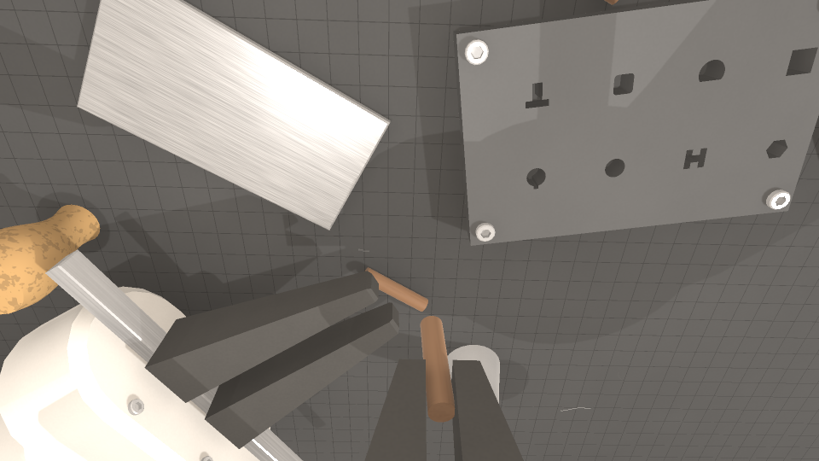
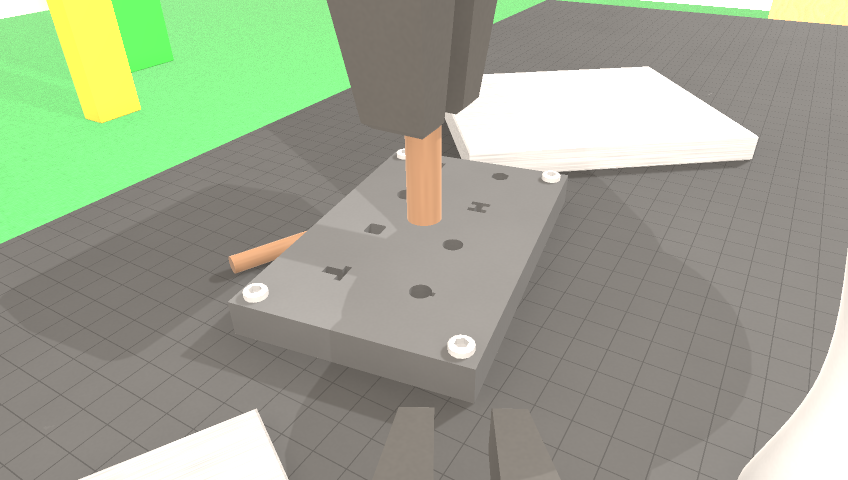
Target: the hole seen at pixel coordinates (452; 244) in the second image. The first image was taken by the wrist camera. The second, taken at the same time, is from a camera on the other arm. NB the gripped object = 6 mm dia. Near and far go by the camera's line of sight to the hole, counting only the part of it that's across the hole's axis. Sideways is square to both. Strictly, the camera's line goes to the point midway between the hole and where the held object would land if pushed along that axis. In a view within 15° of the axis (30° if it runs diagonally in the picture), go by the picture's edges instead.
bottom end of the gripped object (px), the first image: (431, 324)
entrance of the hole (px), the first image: (614, 168)
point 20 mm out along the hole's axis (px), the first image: (642, 191)
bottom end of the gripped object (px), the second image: (424, 217)
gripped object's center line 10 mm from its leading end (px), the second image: (423, 164)
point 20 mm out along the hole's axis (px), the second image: (453, 187)
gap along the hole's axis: 48.7 mm
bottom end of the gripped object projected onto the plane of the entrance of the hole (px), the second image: (427, 412)
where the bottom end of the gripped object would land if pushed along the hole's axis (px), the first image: (425, 237)

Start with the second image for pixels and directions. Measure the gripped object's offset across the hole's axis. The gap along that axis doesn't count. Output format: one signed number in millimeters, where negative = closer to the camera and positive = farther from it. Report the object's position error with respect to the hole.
-68.7

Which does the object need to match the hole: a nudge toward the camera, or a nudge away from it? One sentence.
It needs a nudge away from the camera.

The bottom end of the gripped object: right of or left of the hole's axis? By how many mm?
left, 6.4 mm

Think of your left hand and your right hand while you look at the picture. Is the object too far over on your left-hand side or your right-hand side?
It's too far over on the left-hand side.
